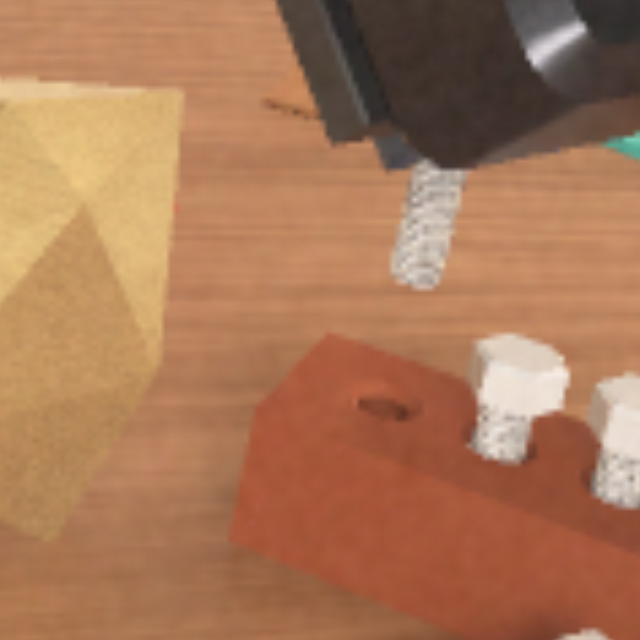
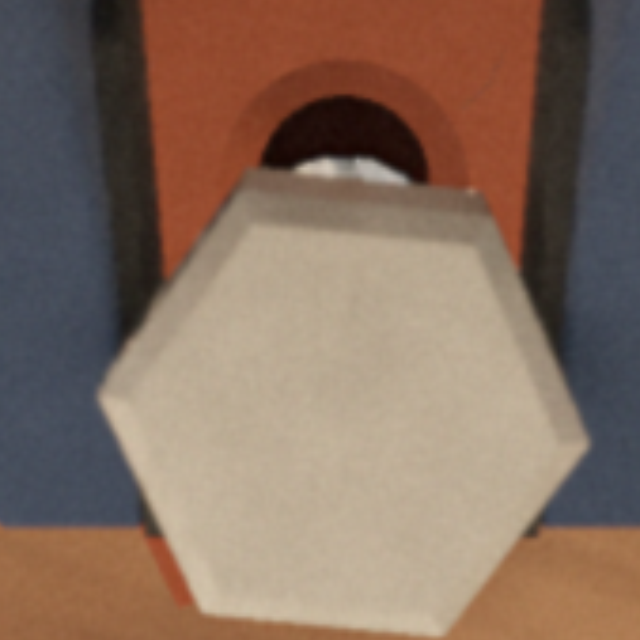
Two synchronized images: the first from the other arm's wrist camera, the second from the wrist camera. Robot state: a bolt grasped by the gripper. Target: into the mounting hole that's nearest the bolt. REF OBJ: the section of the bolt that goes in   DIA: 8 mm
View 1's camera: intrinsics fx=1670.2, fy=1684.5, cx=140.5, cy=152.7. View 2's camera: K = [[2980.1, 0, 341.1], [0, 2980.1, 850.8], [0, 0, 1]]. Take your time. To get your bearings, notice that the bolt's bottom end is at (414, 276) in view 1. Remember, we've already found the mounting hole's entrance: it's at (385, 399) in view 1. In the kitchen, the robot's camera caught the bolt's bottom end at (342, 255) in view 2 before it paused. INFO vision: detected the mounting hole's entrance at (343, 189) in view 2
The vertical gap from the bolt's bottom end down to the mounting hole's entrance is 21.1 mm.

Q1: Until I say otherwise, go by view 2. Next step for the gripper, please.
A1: It's lined up and straight, so push it straight in.
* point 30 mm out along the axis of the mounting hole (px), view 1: (426, 221)
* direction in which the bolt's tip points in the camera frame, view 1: [-0.16, 0.92, 0.37]
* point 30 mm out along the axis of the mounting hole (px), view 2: (343, 292)
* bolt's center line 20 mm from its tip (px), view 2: (343, 341)
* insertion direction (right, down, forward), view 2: [0.00, -0.34, 0.94]
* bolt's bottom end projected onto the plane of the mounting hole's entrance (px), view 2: (342, 188)
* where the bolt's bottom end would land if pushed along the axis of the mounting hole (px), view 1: (385, 399)
